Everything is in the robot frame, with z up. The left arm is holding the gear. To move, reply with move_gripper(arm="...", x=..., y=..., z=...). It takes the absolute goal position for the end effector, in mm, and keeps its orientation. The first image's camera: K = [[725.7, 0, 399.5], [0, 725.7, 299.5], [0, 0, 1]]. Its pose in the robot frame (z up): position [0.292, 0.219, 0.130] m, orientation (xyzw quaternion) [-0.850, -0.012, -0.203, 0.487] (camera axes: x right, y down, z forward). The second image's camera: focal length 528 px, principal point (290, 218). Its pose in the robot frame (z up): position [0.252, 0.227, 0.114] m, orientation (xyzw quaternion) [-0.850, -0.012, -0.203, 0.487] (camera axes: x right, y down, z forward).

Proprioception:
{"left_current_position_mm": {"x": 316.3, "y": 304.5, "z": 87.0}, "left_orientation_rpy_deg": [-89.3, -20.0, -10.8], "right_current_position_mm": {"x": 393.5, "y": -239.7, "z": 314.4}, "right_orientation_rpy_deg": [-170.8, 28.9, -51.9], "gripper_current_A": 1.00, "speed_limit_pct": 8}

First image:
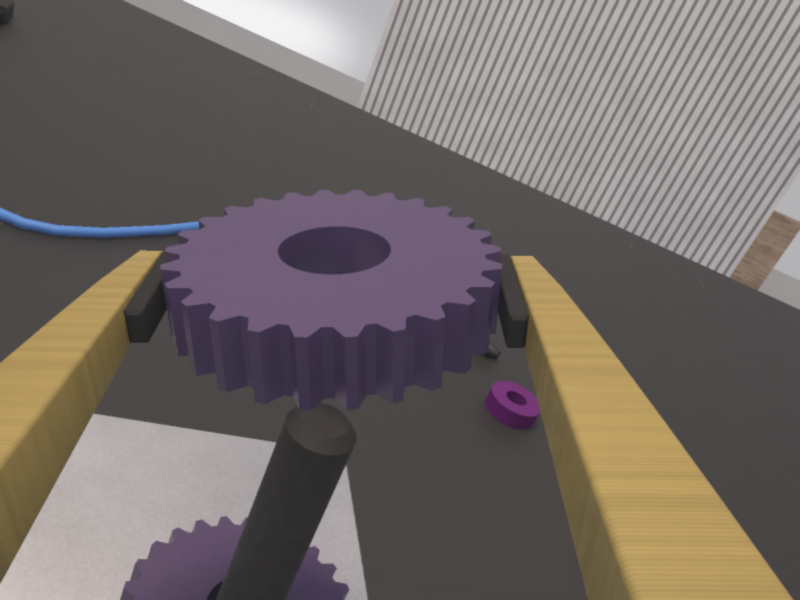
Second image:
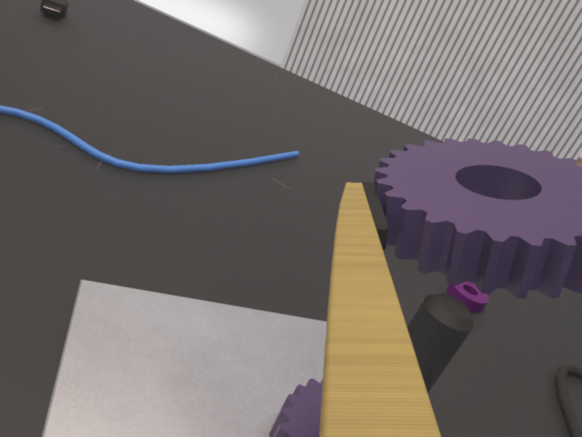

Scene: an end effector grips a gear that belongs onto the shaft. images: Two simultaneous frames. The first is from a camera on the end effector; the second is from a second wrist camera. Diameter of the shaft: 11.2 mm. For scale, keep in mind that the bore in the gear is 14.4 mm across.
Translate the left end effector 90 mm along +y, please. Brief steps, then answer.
Now at {"x": 316.3, "y": 304.5, "z": 87.0}
Move by {"x": 0.0, "y": 90.0, "z": 0.0}
x: 316.3 + 0.0 = 316.3
y: 304.5 + 90.0 = 394.5
z: 87.0 + 0.0 = 87.0
=> move_gripper(arm="left", x=316.3, y=394.5, z=87.0)

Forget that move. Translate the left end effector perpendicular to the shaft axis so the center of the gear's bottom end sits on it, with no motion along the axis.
move_gripper(arm="left", x=321.2, y=306.0, z=87.0)
